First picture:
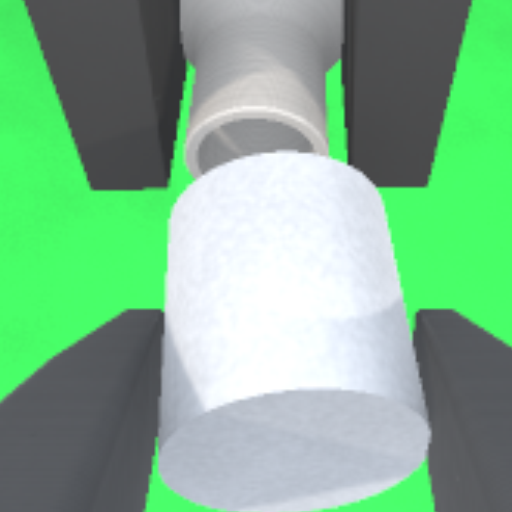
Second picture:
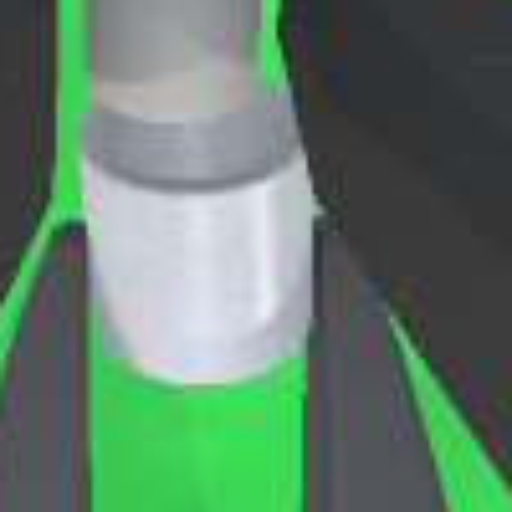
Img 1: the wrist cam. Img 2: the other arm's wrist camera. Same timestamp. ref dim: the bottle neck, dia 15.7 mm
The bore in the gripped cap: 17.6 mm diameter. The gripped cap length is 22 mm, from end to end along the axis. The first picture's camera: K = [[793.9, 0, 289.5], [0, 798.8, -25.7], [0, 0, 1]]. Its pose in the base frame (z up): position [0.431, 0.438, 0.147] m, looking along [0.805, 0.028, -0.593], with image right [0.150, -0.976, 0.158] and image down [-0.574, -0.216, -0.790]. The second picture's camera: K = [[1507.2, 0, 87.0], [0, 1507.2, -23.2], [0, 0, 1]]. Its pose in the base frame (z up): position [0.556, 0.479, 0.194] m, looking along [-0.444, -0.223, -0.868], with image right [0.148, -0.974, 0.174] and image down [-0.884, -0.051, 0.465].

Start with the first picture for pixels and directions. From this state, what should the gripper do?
Tilt the gripped cap's rear end 5° left, pivoting on its leading end. Move the gripped cap 2.4 mm left and 1.8 mm toward the camera. Then push it straight on.
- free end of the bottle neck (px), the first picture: [256, 159]
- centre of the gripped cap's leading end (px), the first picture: [277, 222]
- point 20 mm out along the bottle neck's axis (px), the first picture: [248, 339]
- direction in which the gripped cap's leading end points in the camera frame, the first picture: [-0.08, -0.59, 0.80]
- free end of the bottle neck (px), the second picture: [170, 77]
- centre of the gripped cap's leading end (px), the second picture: [192, 124]
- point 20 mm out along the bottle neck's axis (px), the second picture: [165, 251]
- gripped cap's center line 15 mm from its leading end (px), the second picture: [199, 250]
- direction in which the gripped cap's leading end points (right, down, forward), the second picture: [-0.08, -0.88, -0.47]
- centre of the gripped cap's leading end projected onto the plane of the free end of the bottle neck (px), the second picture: [194, 66]
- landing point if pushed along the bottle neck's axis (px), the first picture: [278, 171]
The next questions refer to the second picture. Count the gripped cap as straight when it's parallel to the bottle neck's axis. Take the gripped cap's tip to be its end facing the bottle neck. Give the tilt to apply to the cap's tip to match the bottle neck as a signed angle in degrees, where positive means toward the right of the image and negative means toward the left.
+5°
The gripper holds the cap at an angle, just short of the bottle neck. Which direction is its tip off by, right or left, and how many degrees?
Left, 5 degrees
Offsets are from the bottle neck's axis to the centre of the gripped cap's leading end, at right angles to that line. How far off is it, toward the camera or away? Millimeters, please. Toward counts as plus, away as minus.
-2.1 mm
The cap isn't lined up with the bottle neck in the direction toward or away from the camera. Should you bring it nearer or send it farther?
Nearer
